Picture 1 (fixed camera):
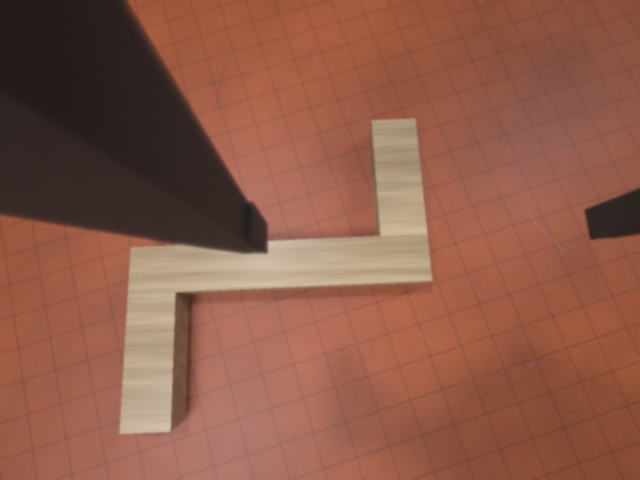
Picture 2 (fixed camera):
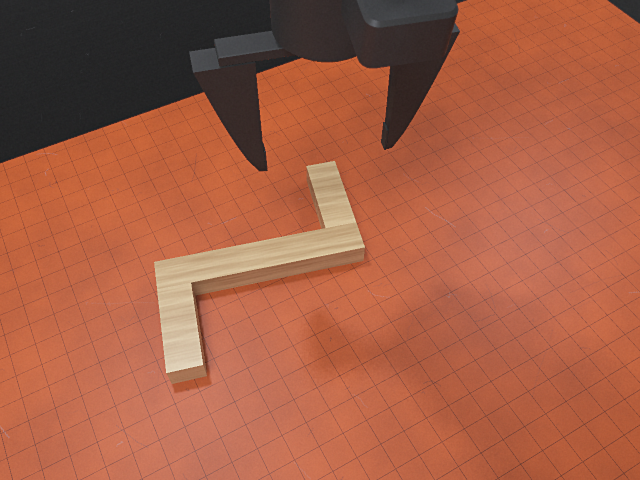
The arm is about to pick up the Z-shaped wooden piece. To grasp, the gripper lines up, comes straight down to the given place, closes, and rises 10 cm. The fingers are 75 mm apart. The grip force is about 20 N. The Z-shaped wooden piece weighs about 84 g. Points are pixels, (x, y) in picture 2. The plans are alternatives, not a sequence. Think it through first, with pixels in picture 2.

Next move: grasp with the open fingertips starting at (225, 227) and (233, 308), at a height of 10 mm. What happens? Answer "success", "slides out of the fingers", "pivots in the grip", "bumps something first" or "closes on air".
Way in: clear.
The fingers overlap it by 9 mm from their tips.
Width at the pads: 24 mm
Once gripped, the pads press on it head-on.
Weight: about 84 g
Center of mass: (261, 261), 25 mm horizontally from the middle of where it's gripped
The pads can hold that.
Answer: success

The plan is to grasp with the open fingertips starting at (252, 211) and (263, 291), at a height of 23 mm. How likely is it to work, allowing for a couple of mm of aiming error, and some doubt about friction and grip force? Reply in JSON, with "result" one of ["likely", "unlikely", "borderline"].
Way in: clear.
Between the pads: nothing. They close 4 mm short of it.
Answer: {"result": "unlikely"}

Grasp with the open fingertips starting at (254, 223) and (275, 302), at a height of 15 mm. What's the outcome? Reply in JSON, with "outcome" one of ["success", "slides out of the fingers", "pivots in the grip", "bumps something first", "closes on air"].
Way in: clear.
The fingers overlap it by 5 mm from their tips.
Width at the pads: 25 mm
Once gripped, the pads press on it head-on.
Weight: about 84 g
Center of mass: (261, 261), 2 mm horizontally from the middle of where it's gripped
The pads can hold that.
Answer: {"outcome": "success"}

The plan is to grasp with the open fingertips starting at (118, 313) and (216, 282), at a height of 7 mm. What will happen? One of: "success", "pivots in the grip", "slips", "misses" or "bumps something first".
Way in: a finger hits the Z-shaped wooden piece at (214, 270).
Answer: bumps something first

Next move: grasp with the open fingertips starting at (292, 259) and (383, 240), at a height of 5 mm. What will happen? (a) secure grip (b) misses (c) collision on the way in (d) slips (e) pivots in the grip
Way in: a finger hits the Z-shaped wooden piece at (291, 253).
Answer: c

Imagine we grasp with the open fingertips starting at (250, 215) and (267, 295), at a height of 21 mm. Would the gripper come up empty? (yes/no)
Way in: clear.
Between the pads: nothing. They close 2 mm short of it.
Answer: yes
